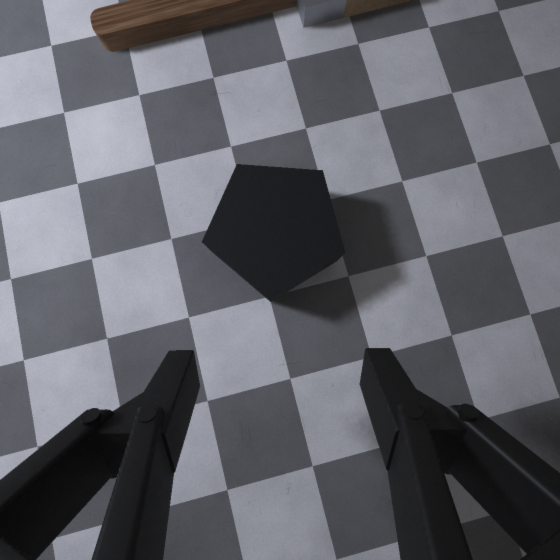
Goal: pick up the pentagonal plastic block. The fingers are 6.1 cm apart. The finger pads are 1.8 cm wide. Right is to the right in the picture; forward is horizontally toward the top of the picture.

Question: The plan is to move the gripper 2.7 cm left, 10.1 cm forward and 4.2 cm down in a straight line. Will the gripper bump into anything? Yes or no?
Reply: Yes
